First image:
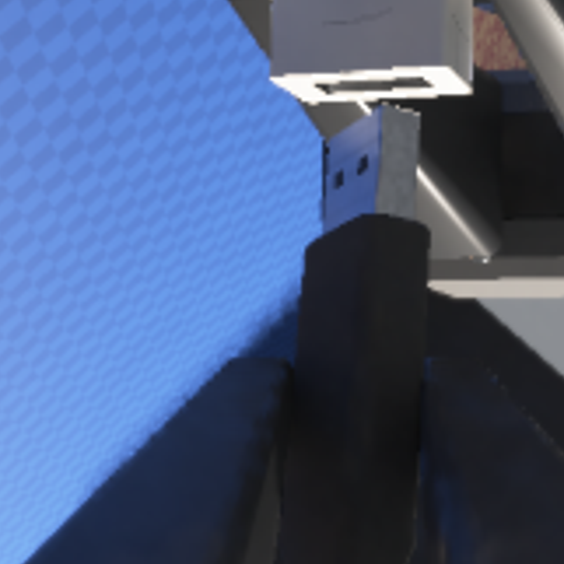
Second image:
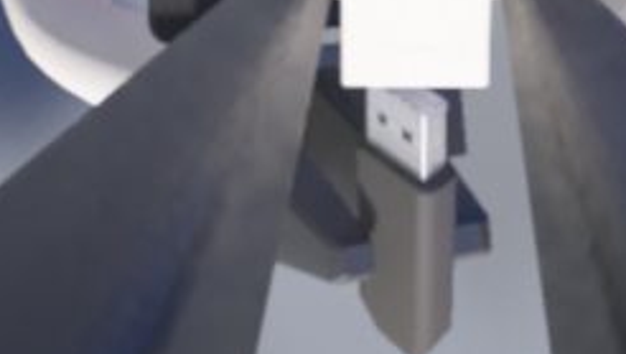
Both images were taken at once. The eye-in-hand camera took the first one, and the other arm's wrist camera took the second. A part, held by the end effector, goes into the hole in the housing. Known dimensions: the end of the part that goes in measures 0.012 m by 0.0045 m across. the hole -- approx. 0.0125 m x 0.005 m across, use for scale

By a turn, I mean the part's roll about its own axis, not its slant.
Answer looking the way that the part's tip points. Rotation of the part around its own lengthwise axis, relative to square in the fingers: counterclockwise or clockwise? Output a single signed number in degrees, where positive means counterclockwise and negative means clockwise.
-28
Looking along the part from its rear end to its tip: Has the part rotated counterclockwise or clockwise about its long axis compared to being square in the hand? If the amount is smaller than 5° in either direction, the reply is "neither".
clockwise
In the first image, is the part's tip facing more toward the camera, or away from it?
away
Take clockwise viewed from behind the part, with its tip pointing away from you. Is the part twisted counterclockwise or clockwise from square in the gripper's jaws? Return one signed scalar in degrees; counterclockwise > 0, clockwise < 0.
-28
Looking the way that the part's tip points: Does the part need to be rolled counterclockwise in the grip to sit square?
yes
